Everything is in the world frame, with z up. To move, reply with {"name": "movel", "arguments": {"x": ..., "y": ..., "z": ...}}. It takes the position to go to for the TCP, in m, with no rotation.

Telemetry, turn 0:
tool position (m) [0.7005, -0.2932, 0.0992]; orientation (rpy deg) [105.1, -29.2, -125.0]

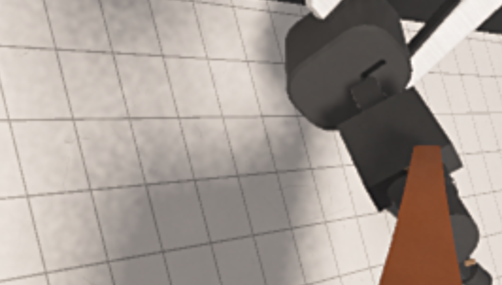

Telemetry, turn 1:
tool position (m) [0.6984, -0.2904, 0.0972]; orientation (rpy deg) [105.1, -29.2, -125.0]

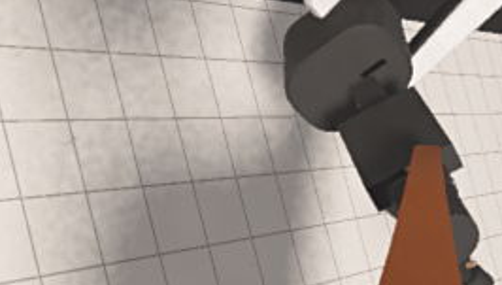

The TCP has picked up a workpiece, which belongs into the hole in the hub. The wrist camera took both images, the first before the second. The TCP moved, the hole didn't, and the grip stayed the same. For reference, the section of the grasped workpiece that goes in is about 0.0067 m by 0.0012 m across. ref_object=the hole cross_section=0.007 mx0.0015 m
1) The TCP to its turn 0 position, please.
{"name": "movel", "arguments": {"x": 0.7005, "y": -0.2932, "z": 0.0992}}
